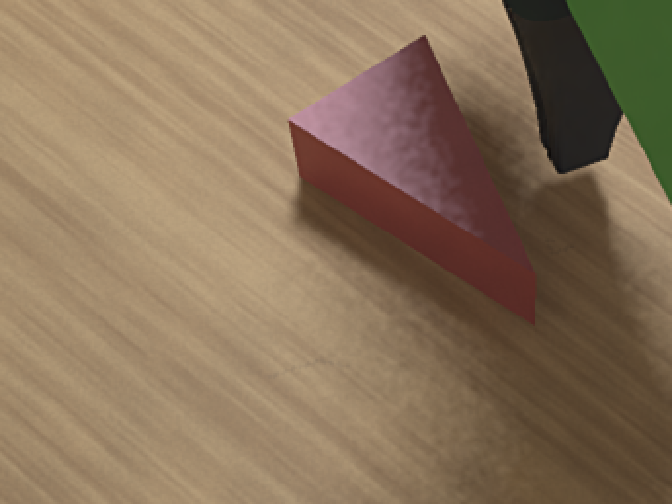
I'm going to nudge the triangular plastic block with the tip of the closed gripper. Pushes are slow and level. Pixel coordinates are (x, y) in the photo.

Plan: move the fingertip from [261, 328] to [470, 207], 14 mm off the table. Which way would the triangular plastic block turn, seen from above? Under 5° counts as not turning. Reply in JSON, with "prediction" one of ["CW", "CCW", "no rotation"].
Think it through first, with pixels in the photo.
In the photo, it goes mostly right.
The center of mass is at [417, 168]. Projected to the push's height, it's at [416, 157].
The push's line passes below the center of mass.
Pushing right, below the center of mass, turns it counterclockwise.
Answer: {"prediction": "CCW"}
